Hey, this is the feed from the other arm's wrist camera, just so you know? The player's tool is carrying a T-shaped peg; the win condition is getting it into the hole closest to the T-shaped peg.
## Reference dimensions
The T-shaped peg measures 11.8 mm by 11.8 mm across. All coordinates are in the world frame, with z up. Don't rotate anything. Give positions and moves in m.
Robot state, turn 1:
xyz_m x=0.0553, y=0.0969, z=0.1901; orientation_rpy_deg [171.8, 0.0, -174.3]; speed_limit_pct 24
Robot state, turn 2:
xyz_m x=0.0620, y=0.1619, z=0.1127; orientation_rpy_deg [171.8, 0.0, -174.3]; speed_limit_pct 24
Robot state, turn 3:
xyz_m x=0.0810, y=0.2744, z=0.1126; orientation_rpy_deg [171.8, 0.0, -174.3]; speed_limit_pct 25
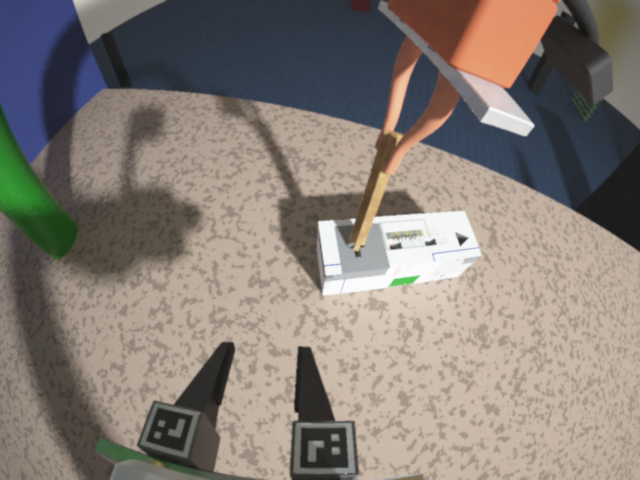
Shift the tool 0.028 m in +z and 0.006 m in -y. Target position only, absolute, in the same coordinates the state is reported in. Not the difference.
x=0.0810, y=0.2684, z=0.1406
